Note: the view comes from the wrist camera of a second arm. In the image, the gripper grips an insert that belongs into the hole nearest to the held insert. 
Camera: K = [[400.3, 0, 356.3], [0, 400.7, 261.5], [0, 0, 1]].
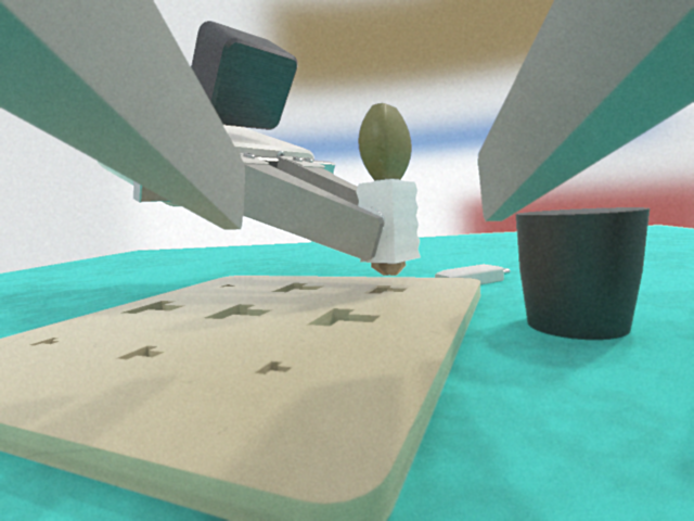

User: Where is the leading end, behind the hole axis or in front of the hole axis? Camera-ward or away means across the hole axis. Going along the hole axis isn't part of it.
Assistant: behind

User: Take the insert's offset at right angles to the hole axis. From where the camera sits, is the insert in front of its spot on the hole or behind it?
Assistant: behind

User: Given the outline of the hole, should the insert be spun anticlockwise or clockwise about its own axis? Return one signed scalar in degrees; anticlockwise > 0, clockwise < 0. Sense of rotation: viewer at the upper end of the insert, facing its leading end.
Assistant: 13
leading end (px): [391, 275]
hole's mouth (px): [387, 289]
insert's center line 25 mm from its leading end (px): [388, 213]
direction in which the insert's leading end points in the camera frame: [0.05, 0.99, 0.10]
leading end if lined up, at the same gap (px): [386, 277]
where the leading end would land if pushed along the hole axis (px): [391, 286]
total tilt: 2°
